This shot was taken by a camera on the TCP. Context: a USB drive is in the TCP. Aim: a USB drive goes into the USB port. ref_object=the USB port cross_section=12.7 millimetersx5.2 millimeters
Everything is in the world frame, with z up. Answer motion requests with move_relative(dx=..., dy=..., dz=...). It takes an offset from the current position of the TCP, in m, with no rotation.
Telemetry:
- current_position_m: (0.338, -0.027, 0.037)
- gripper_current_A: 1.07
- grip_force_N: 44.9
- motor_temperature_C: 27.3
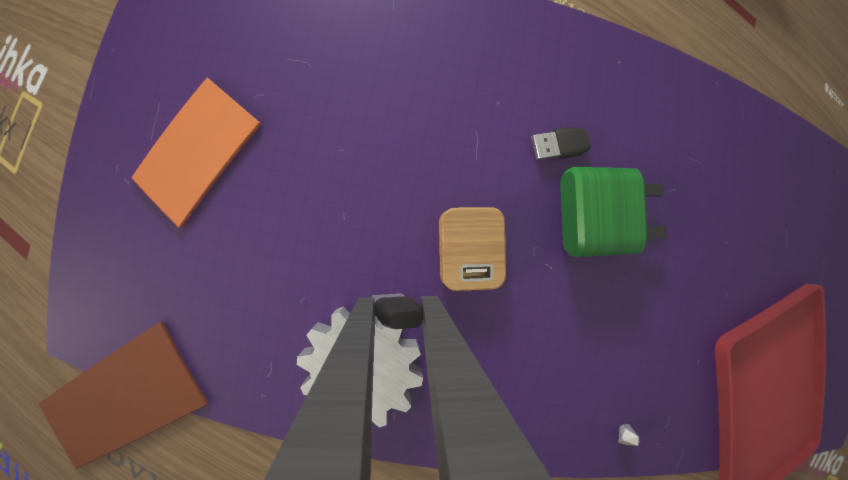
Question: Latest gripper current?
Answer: 1.07 A
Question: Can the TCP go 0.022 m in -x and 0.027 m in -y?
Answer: move_relative(dx=-0.022, dy=-0.027, dz=0.000)
